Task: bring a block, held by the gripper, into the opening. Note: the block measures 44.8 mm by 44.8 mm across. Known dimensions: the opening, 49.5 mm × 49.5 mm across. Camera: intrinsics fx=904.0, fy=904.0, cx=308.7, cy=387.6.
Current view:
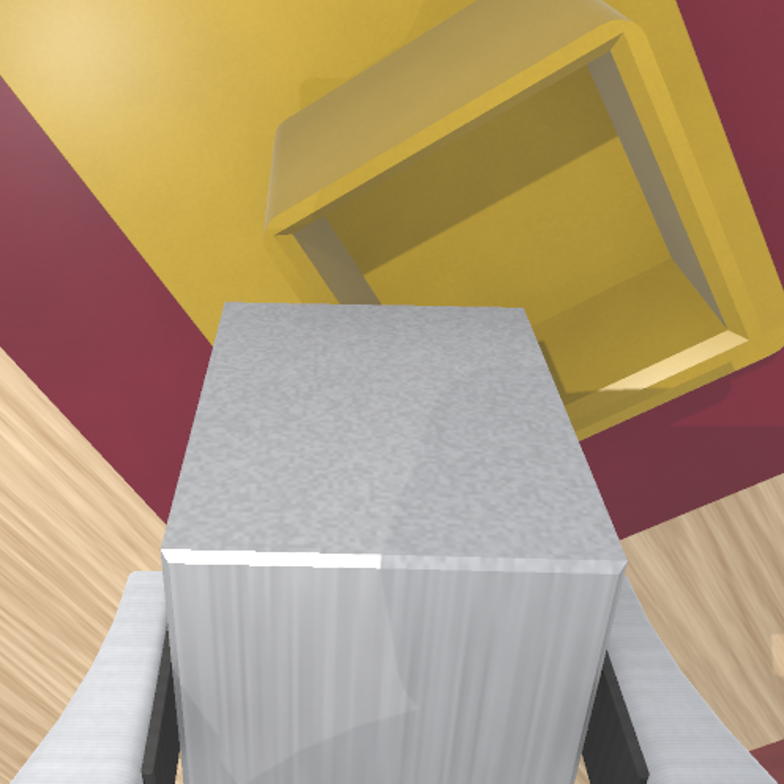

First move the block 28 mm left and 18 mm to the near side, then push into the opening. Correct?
No. That move goes the wrong way. Swing the block's tail end 3° to the far side, pivoting on its leading end. Turn it 32° counterclockwise, as seen from its tail end. Shift the block 28 mm right and 18 mm to the near side. Then slide it straight in.
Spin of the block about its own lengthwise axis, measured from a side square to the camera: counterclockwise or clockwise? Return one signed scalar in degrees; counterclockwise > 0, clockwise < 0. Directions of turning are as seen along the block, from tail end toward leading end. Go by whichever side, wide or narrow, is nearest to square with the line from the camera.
-5
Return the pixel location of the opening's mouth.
(519, 289)
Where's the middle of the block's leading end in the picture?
(367, 427)
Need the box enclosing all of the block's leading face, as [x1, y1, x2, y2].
[231, 305, 515, 533]
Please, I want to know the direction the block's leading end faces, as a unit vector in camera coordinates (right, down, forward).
[0.03, -0.50, 0.86]
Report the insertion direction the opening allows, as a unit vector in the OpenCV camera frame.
[0.00, -0.55, 0.84]
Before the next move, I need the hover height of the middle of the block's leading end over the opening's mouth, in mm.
2
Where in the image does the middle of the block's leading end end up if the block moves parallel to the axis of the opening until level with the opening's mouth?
(367, 421)
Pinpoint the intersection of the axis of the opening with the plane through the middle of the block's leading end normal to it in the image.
(521, 295)
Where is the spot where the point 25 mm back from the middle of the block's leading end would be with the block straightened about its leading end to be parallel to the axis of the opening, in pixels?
(376, 530)
